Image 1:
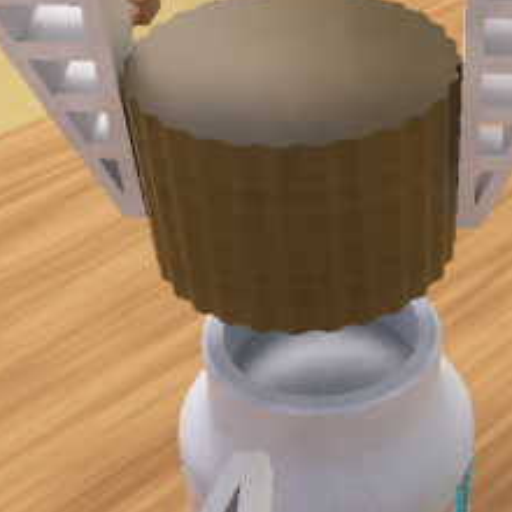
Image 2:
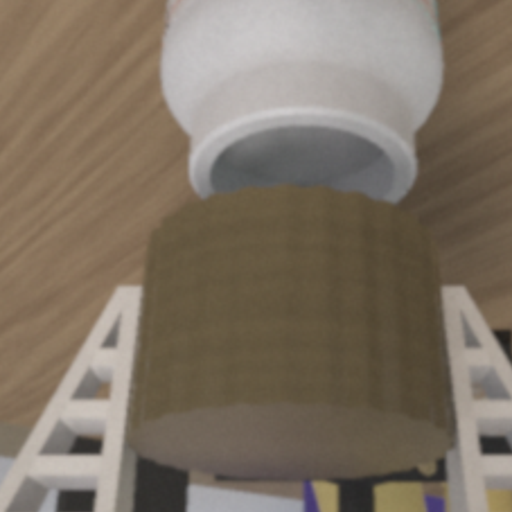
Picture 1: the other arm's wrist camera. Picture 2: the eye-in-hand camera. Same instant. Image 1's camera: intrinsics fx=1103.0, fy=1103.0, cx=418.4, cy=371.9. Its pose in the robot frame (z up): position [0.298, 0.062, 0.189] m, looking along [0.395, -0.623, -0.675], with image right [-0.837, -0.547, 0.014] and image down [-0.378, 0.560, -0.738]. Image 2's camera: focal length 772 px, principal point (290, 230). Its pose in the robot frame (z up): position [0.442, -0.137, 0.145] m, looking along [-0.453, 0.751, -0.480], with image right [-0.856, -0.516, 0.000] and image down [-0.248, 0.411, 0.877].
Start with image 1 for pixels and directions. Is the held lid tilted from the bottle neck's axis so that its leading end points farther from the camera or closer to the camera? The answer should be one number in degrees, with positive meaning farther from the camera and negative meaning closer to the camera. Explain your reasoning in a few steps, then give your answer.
If it were straight, the held lid would be seen about 55° from end-on
It's seen about 55° from end-on
Its tail end leans 55 - 55 = 0°
Answer: 0
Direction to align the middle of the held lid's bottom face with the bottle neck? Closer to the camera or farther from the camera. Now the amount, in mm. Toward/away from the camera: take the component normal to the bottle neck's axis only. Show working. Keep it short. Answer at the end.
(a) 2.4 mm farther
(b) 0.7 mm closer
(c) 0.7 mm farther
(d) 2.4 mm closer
Image 1: leading end at (307, 237), bottle neck at (322, 328)
Image 2: leading end at (292, 260), bottle neck at (302, 180)
Let g be the gap along the axis, d the offset away from image 1's camera, and s the offset to the right in image 1
s ≈ -1.4 mm
In image 1 it looks 13.8 mm out along the axis: 0.76 g + 0.64 d = 13.8
In image 2 it looks 12.4 mm out along the axis: 0.84 g - 0.53 d - 0.07 s = 12.4
Solving: g = 16.1 mm, d = 2.4 mm
Answer: d
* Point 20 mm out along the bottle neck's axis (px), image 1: (315, 224)
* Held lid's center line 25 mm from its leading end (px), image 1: (295, 86)
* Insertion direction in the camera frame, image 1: [-0.01, 0.74, 0.68]
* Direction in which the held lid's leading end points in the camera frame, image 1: [0.00, 0.74, 0.68]
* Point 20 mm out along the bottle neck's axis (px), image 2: (303, 288)
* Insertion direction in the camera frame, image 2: [0.00, -0.88, 0.48]
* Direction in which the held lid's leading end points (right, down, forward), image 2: [0.01, -0.88, 0.48]
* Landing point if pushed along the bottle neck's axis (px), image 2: (292, 173)
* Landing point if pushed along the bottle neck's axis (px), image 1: (312, 319)
